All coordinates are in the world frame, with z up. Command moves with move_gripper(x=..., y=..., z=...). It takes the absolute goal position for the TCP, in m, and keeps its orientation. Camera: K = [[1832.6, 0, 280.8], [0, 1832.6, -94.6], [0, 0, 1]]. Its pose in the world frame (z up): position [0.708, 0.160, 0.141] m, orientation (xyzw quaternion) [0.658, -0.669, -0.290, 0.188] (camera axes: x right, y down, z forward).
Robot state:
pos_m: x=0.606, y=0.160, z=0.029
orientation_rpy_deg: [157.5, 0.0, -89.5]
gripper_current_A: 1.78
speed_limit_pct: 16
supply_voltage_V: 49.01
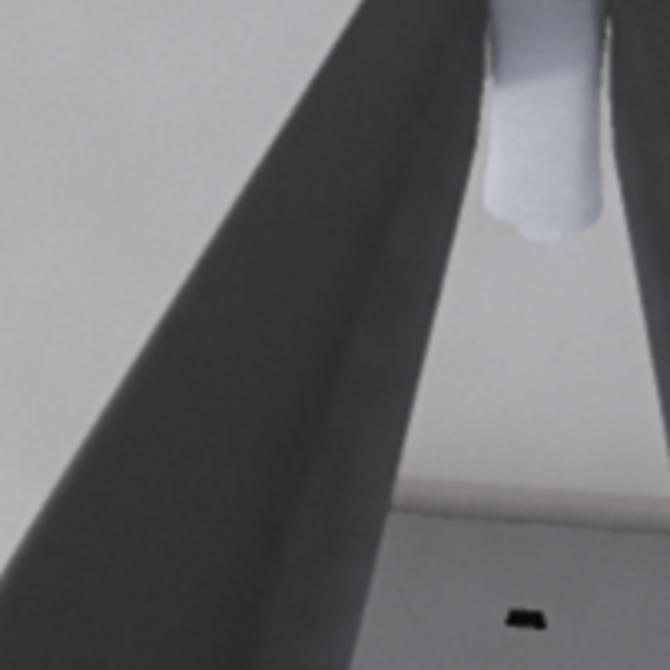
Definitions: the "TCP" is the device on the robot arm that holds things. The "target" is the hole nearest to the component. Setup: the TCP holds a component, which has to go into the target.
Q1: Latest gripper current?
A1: 1.78 A

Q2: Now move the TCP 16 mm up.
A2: move_gripper(x=0.606, y=0.160, z=0.045)
